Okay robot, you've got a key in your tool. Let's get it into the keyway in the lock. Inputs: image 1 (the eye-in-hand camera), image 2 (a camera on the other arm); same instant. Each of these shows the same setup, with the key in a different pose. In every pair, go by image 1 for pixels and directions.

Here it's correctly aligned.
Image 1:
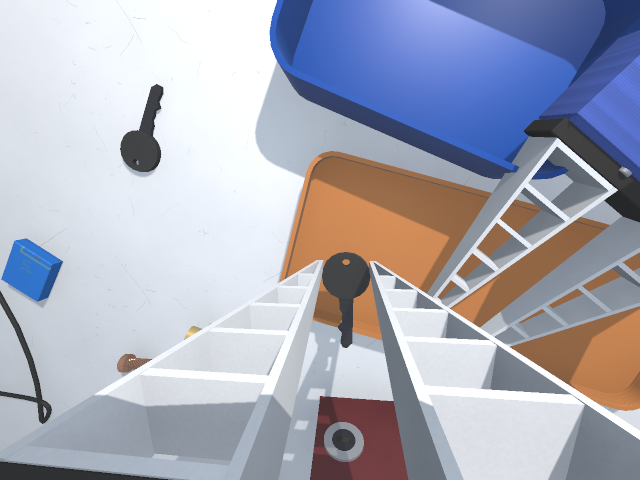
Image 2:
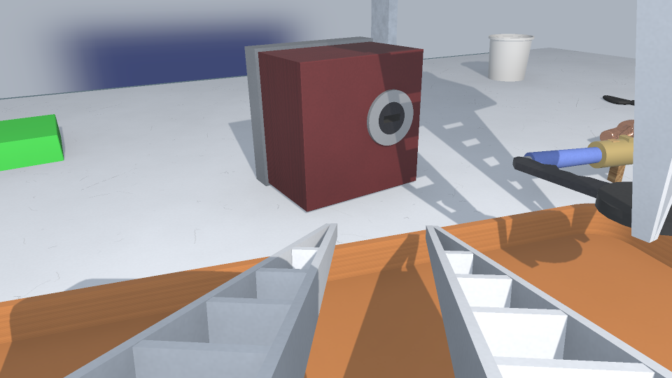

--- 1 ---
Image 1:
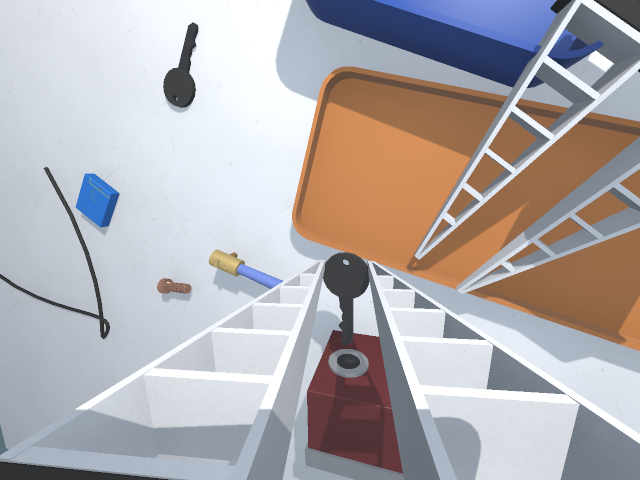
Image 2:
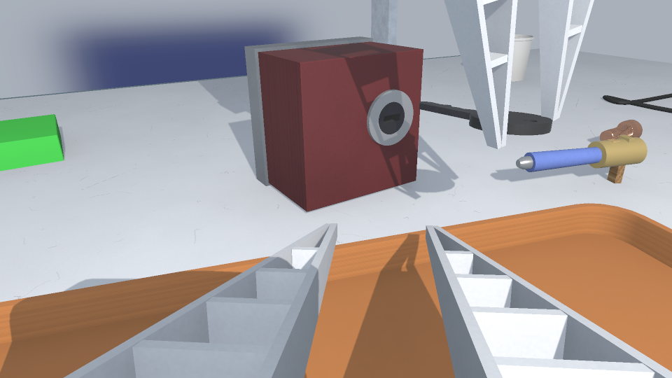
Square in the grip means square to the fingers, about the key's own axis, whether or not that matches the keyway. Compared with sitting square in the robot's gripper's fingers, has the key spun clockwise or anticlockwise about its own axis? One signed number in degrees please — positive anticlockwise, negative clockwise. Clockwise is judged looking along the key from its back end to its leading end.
-15
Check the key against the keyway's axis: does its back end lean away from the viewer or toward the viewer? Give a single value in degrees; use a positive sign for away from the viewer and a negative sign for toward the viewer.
-3
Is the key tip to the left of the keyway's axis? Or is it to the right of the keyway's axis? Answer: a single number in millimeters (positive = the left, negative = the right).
1.7
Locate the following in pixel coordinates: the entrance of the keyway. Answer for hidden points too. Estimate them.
[348, 361]
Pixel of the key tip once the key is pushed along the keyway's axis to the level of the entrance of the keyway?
[345, 371]

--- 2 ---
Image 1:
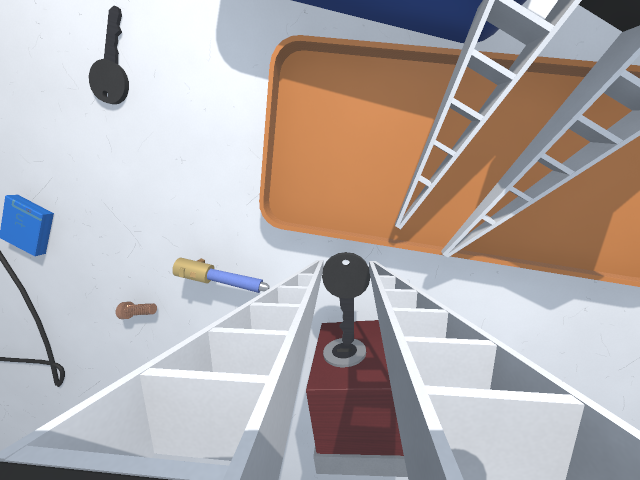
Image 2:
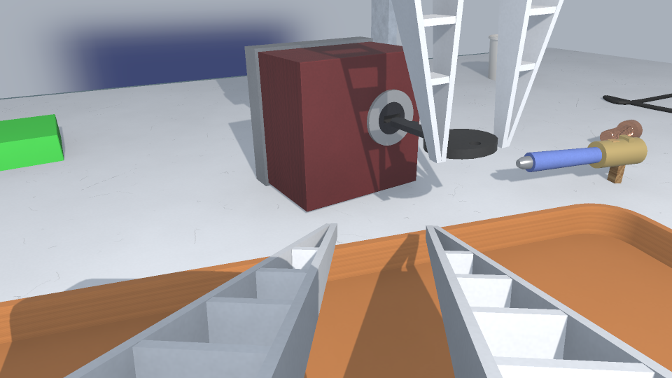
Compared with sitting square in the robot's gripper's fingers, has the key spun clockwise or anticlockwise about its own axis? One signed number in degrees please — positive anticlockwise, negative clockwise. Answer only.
0
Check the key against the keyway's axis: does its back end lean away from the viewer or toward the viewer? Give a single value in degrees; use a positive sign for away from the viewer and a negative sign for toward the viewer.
-3
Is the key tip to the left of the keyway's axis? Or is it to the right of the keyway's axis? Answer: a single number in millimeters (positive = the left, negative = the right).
-1.7
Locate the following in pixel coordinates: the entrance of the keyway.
[344, 350]
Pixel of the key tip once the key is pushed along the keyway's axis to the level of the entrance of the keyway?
[347, 350]

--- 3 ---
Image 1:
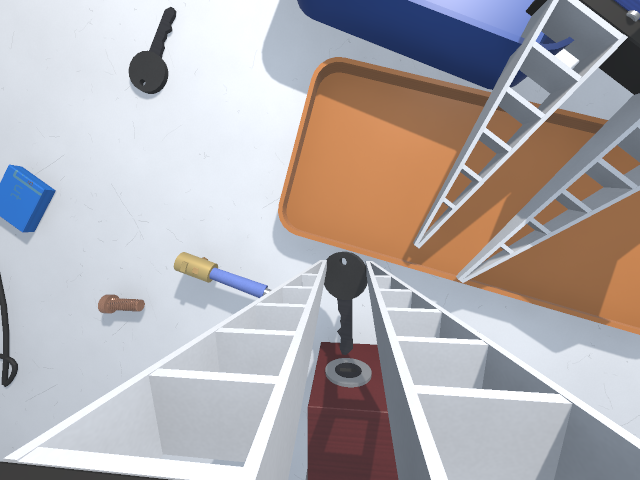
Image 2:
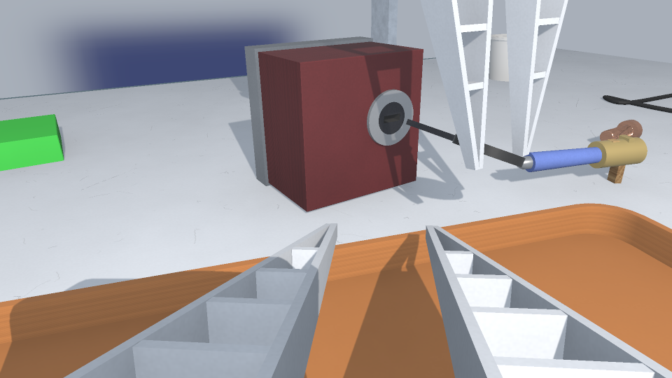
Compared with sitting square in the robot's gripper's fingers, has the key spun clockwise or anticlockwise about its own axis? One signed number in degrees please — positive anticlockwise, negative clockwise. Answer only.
-23
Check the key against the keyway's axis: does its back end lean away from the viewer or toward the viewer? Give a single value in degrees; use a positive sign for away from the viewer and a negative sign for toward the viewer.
1
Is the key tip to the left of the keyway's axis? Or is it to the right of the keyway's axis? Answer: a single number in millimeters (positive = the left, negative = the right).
1.8
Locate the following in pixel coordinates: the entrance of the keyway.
[348, 370]
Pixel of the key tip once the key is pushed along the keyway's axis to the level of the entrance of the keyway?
[344, 369]
